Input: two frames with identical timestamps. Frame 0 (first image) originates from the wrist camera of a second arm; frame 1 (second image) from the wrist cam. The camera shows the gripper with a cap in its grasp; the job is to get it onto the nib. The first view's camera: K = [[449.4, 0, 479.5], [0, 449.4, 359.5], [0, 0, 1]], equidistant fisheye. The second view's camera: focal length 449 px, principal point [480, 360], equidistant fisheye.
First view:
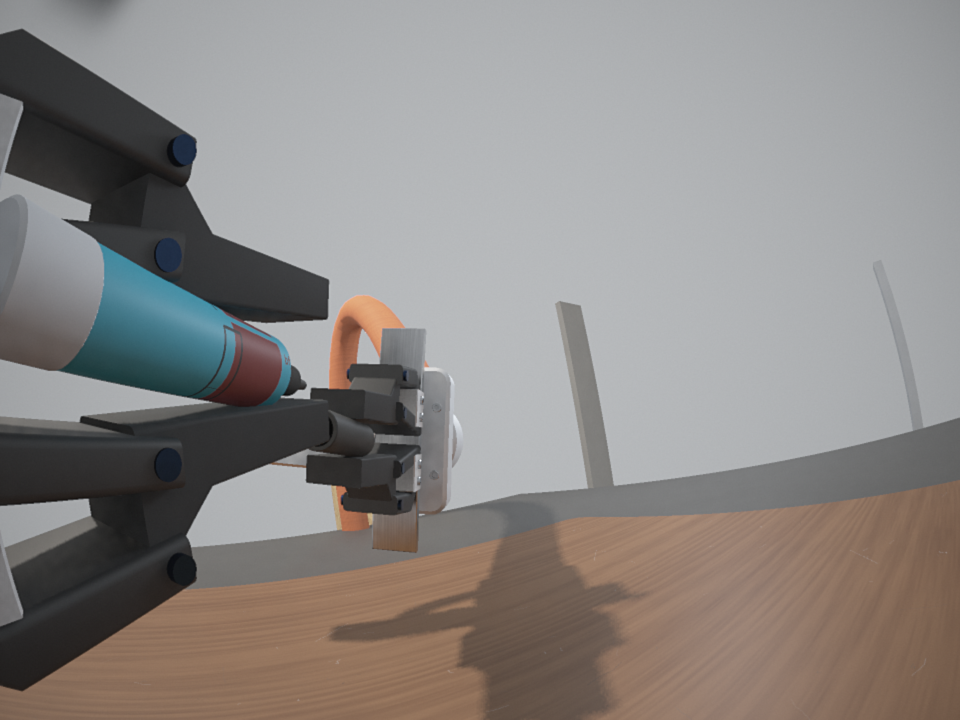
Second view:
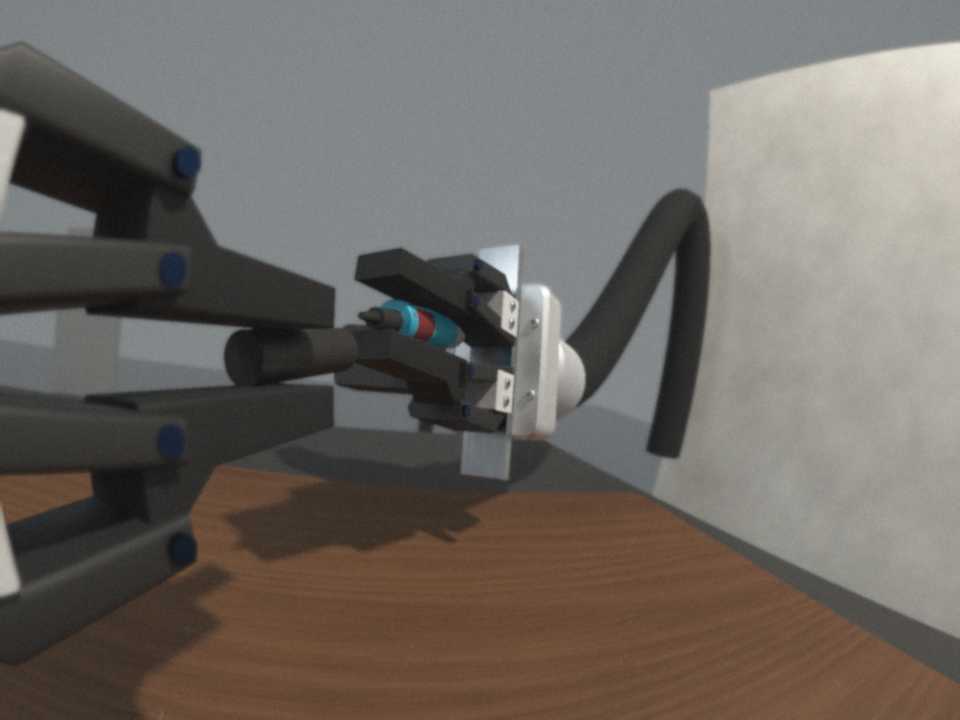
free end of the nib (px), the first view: [302, 385]
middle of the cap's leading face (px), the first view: [317, 429]
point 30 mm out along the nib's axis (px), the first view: [343, 397]
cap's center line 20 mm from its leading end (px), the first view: [342, 435]
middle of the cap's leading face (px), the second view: [339, 349]
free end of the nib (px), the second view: [361, 315]
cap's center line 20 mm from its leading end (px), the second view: [292, 354]
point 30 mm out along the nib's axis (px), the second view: [297, 304]
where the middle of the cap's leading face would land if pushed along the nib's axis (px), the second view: [361, 350]
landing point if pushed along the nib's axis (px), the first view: [298, 427]

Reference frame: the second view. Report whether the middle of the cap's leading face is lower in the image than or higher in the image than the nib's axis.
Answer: lower

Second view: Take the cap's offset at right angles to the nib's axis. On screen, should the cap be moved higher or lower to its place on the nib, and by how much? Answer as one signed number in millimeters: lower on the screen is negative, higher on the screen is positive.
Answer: +10.0 mm

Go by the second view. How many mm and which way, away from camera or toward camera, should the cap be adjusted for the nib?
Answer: 1.4 mm away from the camera.

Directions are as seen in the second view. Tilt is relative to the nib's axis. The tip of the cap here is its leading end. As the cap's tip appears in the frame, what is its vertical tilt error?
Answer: Tip tilted up

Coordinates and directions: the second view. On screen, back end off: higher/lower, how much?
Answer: Lower, 4°
